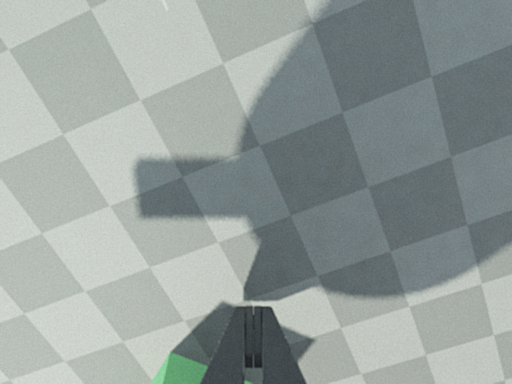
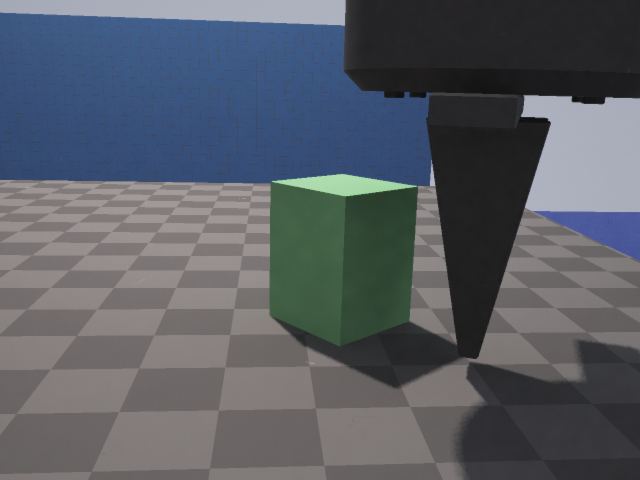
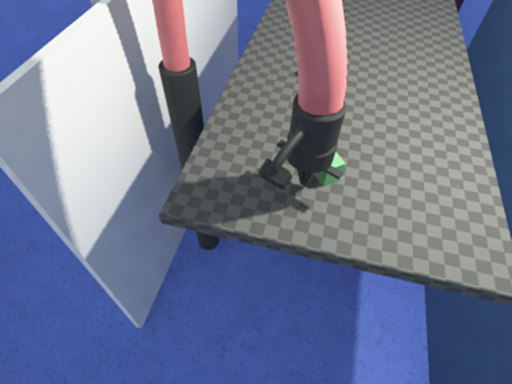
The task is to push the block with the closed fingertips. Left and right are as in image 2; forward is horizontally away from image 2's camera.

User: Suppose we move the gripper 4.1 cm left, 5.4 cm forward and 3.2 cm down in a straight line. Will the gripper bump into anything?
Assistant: Yes
